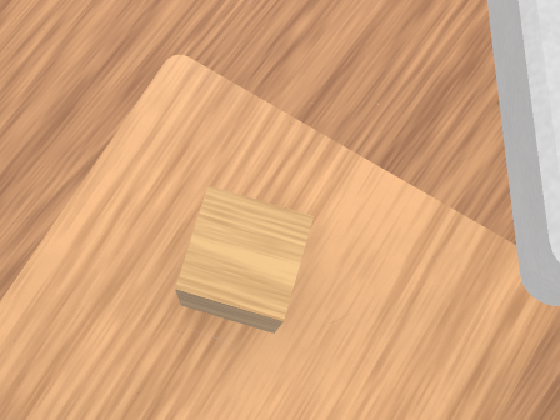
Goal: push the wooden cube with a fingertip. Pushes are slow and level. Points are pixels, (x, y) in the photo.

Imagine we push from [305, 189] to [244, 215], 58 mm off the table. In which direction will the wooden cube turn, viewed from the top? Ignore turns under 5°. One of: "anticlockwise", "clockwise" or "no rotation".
anticlockwise
